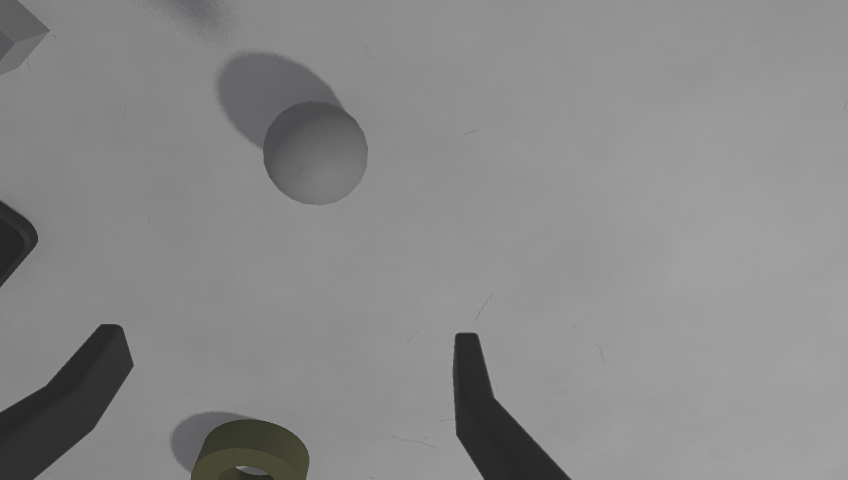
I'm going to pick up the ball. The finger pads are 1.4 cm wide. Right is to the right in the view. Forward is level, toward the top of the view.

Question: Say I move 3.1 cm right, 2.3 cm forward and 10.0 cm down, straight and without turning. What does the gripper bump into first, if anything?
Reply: The ball

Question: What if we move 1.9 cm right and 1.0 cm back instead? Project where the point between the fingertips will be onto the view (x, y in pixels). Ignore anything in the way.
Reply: [371, 381]

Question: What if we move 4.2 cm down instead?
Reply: [318, 259]

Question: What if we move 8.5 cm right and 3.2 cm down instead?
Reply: [600, 278]
